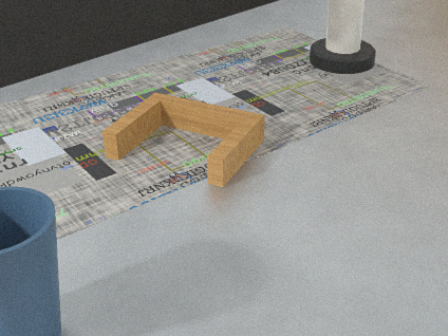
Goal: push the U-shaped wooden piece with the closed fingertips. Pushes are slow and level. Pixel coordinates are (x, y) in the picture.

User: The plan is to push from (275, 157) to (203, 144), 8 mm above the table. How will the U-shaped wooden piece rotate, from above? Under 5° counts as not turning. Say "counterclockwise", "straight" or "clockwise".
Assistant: clockwise
